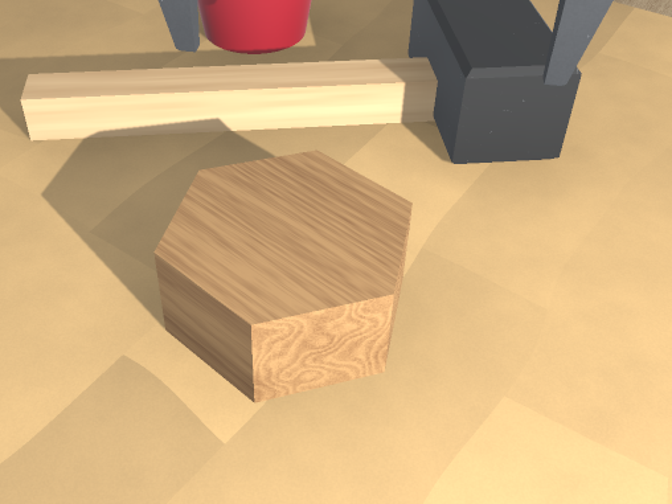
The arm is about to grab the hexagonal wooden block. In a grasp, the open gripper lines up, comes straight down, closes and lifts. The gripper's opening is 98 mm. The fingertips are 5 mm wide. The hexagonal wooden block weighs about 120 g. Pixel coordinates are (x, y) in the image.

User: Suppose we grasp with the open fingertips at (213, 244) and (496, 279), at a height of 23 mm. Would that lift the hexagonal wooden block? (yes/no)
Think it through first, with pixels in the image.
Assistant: Way in: a finger hits the hexagonal wooden block at (199, 208).
Answer: no
